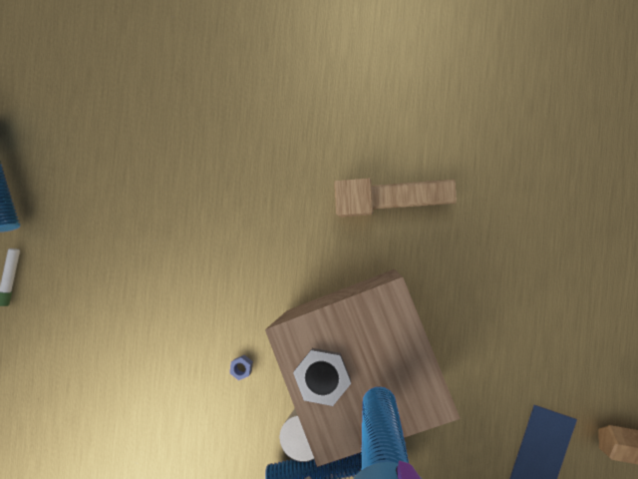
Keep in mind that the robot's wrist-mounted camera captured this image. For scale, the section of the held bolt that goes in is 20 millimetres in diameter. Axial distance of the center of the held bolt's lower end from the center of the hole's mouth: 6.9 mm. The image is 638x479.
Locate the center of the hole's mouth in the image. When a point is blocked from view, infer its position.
(321, 378)
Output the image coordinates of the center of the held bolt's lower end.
(379, 402)
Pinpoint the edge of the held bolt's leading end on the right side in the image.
(395, 405)
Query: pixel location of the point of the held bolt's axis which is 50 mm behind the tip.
(383, 449)
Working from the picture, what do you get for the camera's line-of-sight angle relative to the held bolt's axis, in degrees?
23°
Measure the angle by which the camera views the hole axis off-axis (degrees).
21°
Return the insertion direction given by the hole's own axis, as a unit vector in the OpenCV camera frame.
[0.12, 0.00, 0.99]
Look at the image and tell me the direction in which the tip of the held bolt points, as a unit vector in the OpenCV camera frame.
[0.12, 0.00, 0.99]
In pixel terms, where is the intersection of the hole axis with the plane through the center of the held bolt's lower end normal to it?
(320, 382)
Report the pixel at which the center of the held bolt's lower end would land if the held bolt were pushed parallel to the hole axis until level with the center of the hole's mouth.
(378, 398)
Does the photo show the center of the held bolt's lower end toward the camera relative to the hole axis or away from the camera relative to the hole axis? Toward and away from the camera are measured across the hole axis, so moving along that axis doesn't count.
Away
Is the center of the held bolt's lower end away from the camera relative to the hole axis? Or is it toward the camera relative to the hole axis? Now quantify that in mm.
Away, 6.8 mm
